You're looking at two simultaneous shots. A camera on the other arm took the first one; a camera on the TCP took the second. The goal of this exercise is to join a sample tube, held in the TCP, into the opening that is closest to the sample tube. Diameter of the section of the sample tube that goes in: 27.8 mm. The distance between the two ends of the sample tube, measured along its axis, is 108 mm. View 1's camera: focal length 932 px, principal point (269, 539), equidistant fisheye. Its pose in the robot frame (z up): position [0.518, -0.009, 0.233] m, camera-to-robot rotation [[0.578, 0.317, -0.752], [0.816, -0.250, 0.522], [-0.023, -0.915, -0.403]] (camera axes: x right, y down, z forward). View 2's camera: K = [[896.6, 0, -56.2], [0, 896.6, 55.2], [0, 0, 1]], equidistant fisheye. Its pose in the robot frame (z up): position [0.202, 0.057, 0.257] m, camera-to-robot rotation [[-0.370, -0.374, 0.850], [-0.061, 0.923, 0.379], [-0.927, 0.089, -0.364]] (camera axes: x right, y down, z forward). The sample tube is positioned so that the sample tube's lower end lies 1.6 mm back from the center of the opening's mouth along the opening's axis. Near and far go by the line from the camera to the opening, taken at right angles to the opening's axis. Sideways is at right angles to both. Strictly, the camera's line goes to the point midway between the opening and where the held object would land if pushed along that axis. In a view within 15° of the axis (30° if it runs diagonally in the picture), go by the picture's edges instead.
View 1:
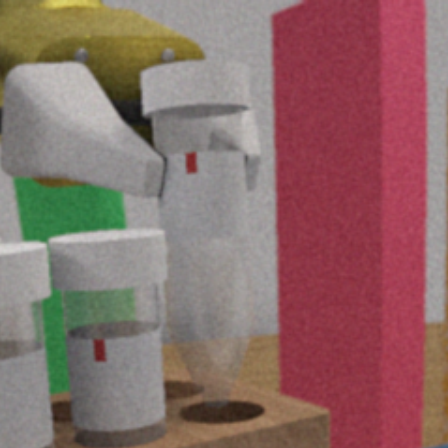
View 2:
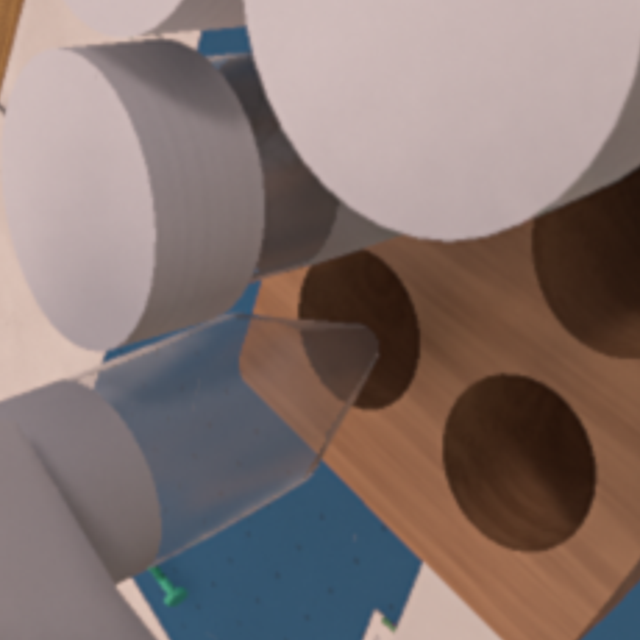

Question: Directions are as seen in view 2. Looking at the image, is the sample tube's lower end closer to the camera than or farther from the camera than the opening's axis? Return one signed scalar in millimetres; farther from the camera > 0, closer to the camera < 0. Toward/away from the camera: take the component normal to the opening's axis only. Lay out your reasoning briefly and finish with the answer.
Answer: View 2: tip at (362, 344), opening at (355, 329)
View 1: tip at (216, 404), opening at (221, 411)
Let g be the gap along the axis, d the offset away from view 2's camera, and s the offset downward in view 2
s ≈ 2.9 mm
In view 2 it looks -0.2 mm out along the axis: 0.73 g + 0.69 d - 0.01 s = -0.2
In view 1 it looks -1.6 mm across the axis (right is positive): 0.99 d + 0.11 s = -1.6
Solving: g = 1.6 mm, d = -1.9 mm
Answer: -1.9
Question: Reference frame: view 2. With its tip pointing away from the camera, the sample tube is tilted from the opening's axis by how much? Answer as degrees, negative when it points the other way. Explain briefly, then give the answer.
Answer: Tip at (362, 344)
50 mm back along its center line: (116, 469)
If it were straight, that would be at (99, 441)
The difference has a component of 6.5 px closer to the camera
At about 3.44 px/mm, that's 6.5 / 3.44 = 1.9 mm
Its rear end leans asin(1.9 / 50) = 2° that way, so its tip points farther from the camera
Answer: 2
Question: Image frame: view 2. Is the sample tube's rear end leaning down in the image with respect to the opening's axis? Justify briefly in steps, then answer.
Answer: Tip at (362, 344)
50 mm back along its center line: (116, 469)
If it were straight, that would be at (99, 441)
The difference has a component of 31.7 px down in the image
At about 7.39 px/mm, that's 31.7 / 7.39 = 4.3 mm
Its rear end leans asin(4.3 / 50) = 5° that way, so its tip points up in the image
Answer: Yes
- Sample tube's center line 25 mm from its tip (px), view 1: (210, 328)
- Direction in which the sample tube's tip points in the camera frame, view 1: [0.06, 0.95, 0.32]
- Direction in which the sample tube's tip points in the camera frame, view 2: [0.89, -0.14, 0.43]
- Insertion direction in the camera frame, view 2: [0.93, -0.09, 0.36]
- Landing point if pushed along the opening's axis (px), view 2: (368, 342)
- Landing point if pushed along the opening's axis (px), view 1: (216, 409)
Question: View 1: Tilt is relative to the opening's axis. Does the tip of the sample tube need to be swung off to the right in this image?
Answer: No.
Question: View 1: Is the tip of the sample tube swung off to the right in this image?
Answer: Yes.
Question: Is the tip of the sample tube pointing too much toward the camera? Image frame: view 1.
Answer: Yes
